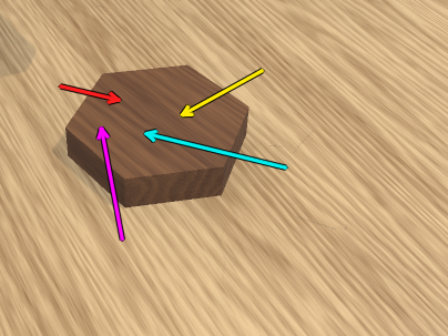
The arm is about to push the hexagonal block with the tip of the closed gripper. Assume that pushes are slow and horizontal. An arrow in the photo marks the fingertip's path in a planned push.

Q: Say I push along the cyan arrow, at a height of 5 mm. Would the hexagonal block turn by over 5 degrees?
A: No

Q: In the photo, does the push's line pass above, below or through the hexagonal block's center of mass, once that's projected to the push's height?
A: Through it

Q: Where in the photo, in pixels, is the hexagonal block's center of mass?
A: (158, 131)

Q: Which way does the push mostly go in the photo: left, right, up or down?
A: left

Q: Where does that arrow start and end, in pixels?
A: From (285, 167) to (146, 133)
